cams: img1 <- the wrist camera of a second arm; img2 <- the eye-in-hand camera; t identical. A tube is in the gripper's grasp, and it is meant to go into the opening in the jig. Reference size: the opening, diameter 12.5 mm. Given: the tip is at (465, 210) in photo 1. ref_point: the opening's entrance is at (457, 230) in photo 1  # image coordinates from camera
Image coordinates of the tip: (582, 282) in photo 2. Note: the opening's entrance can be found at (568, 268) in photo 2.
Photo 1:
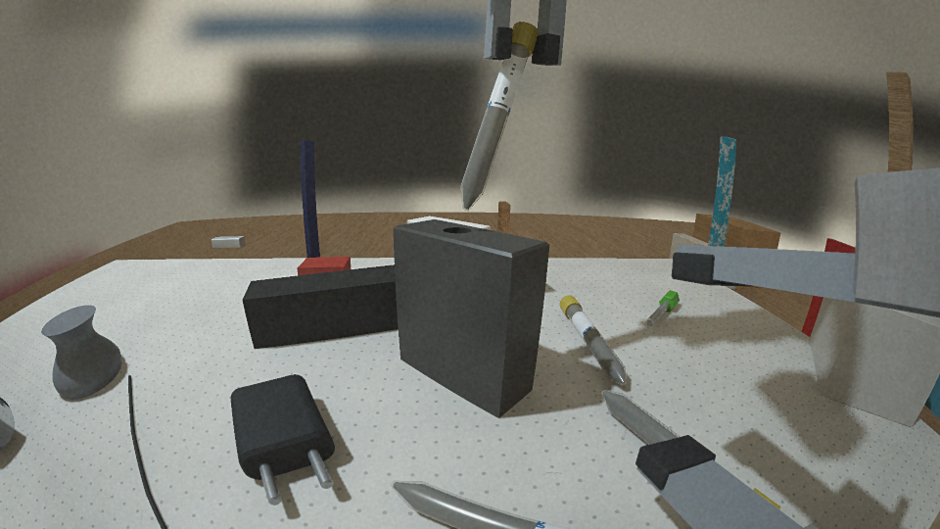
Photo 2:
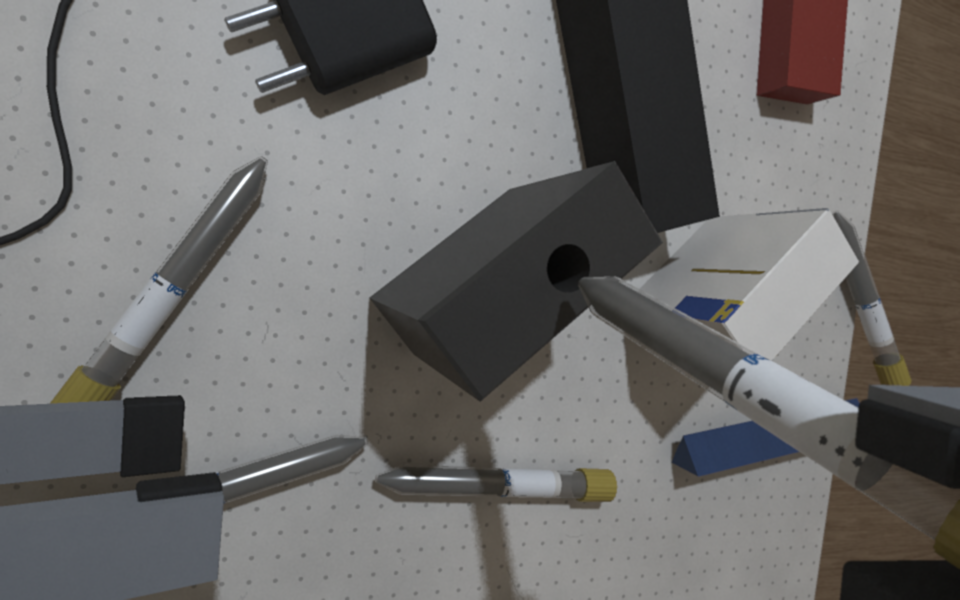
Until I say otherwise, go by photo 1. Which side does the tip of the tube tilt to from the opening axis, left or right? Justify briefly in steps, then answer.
Tip at (465, 210)
50 mm back along its center line: (499, 105)
If it were straight, that would be at (468, 93)
The difference has a component of 33.3 px right
At about 2.33 px/mm, that's 33.3 / 2.33 = 14.3 mm
Its tail end leans asin(14.3 / 50) = 17° that way, so its tip points left
Answer: Left
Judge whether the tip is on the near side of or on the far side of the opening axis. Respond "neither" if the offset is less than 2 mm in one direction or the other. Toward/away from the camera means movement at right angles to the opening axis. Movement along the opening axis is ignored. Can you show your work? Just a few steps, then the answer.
Photo 1: tip at (465, 210), opening at (457, 230)
Photo 2: tip at (582, 282), opening at (568, 268)
Let g be the gap along the axis, d the offset away from photo 1's camera, and s the offset to the right in photo 1
s ≈ 3.3 mm
In photo 1 it looks 8.6 mm out along the axis: 0.98 g + 0.21 d = 8.6
In photo 2 it looks 3.5 mm out along the axis: 0.48 g + 0.87 d - 0.11 s = 3.5
Solving: g = 8.9 mm, d = -0.5 mm
Answer: neither
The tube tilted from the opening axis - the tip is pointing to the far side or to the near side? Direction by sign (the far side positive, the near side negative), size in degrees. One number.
-13
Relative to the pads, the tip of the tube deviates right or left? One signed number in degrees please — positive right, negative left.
-18
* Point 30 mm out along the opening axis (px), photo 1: (458, 160)
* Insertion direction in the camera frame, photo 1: [-0.02, 0.95, 0.31]
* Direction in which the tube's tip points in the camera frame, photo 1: [-0.30, 0.95, 0.08]
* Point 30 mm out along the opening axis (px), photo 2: (638, 272)
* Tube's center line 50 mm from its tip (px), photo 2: (757, 387)
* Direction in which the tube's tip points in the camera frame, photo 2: [-0.46, -0.39, 0.80]
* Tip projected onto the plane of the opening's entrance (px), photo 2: (565, 280)
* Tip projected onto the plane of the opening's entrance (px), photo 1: (464, 230)
